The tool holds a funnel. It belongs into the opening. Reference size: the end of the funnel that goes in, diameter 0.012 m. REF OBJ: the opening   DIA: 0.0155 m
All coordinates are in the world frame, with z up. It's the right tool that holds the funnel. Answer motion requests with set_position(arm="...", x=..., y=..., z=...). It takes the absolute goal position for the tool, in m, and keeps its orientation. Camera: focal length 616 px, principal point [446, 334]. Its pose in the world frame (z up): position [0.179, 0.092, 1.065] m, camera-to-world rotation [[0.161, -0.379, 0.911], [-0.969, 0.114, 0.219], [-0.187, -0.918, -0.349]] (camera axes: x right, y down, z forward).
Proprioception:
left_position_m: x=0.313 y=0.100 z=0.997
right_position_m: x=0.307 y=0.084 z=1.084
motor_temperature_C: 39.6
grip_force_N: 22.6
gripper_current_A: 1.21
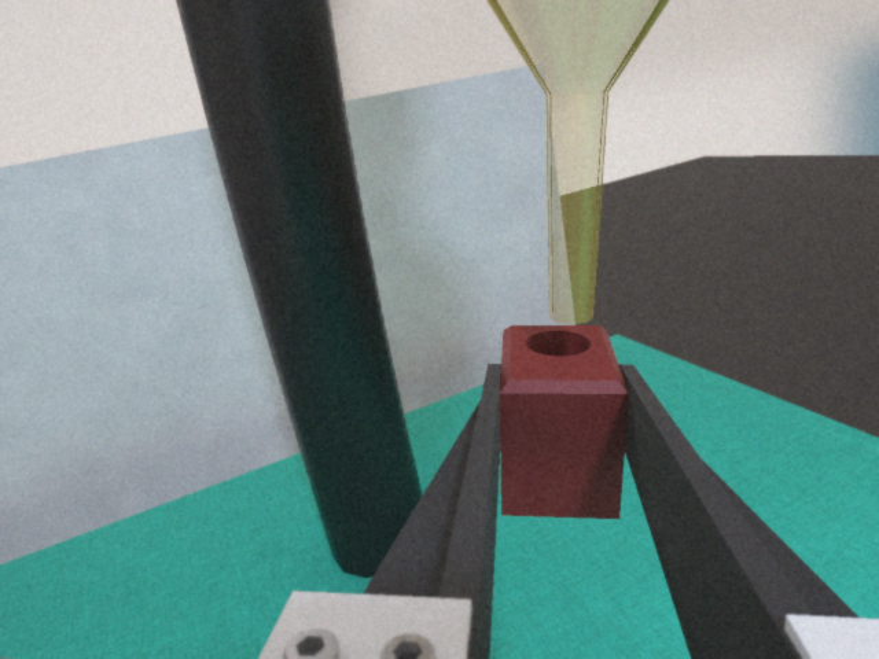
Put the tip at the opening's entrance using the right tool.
set_position(arm="right", x=0.315, y=0.088, z=1.075)

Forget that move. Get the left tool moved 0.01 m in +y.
set_position(arm="left", x=0.313, y=0.110, z=0.997)
